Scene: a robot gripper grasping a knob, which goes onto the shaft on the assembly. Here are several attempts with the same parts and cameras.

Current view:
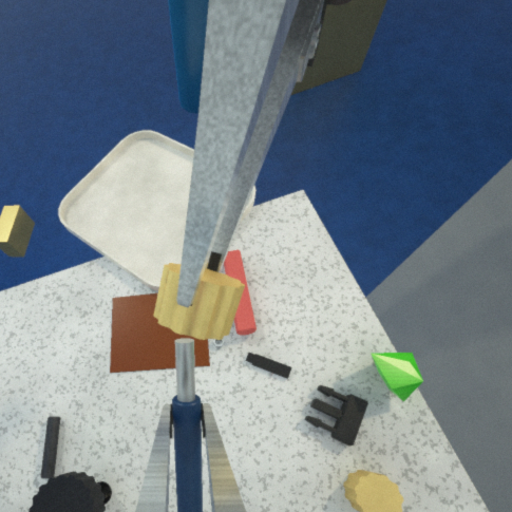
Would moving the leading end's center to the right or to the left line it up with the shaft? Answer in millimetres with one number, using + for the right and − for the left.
-3.3
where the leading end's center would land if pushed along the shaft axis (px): x=192, y=340

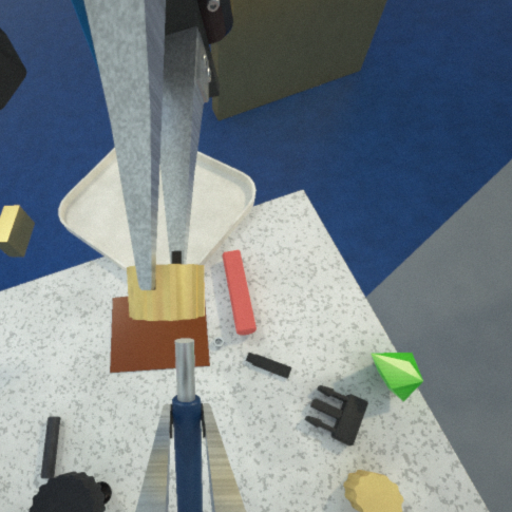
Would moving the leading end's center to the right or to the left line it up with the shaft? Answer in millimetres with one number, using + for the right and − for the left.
+7.1
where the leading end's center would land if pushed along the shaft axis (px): x=168, y=338

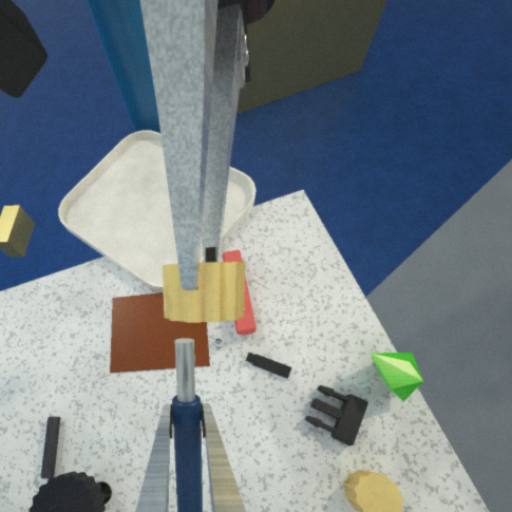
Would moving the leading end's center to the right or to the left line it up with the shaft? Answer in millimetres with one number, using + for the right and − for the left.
-8.3
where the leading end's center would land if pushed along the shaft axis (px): x=203, y=340

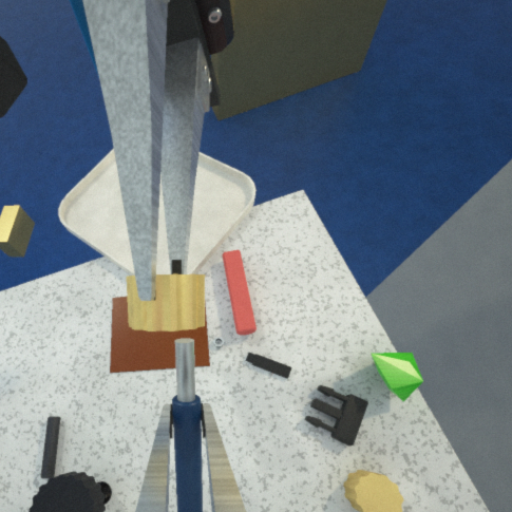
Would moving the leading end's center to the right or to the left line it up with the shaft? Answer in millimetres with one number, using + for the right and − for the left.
+7.3
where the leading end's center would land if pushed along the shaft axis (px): x=167, y=340

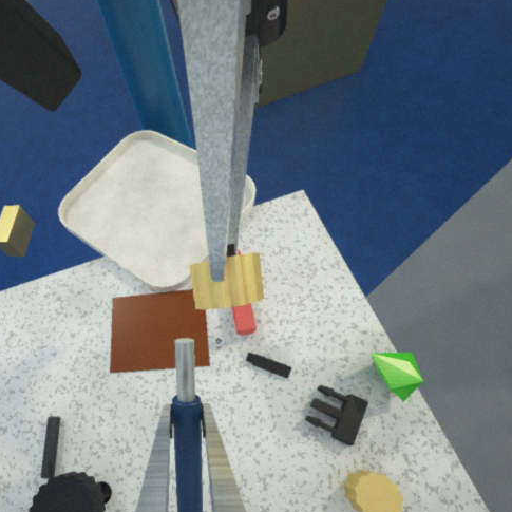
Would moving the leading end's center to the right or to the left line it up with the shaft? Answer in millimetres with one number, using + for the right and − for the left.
-20.5
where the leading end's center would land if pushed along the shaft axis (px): x=228, y=328

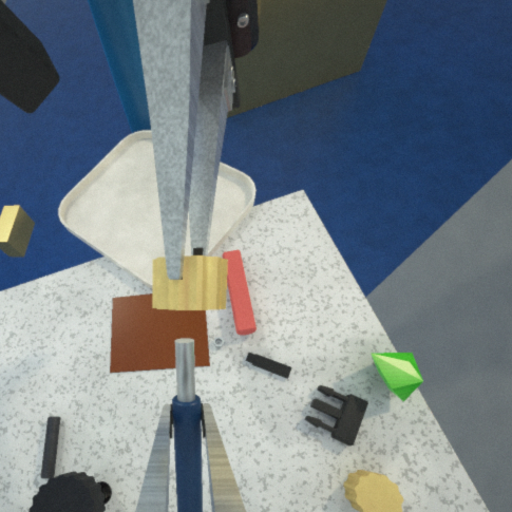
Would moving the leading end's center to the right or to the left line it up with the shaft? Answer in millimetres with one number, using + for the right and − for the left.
-2.5
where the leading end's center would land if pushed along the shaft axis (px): x=189, y=335
